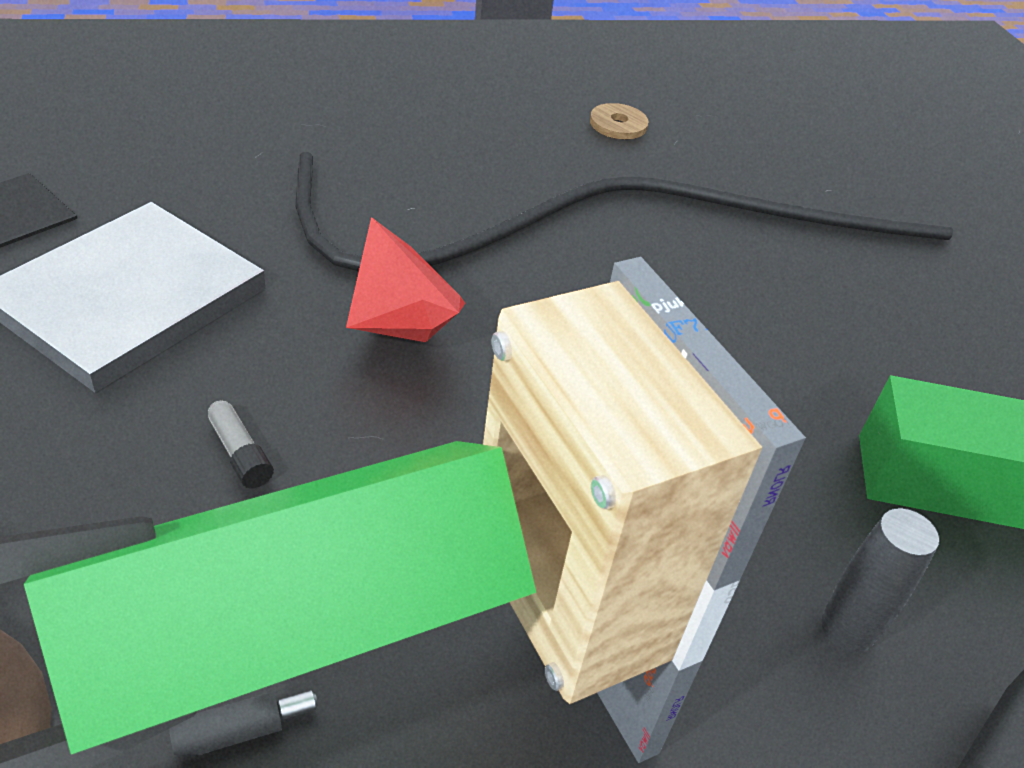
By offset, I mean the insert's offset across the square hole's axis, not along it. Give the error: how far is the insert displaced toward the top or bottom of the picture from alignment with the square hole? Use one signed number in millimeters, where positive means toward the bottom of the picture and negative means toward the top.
-4 mm
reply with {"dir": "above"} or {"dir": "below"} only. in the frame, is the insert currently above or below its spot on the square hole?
{"dir": "above"}
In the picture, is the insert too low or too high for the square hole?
It's too high in the picture.
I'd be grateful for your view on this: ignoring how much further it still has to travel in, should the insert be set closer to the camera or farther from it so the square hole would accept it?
closer
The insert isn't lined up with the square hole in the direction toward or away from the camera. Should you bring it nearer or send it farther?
Nearer
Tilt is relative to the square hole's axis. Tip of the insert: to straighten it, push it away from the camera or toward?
Away
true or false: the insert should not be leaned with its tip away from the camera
false
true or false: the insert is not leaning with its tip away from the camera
true
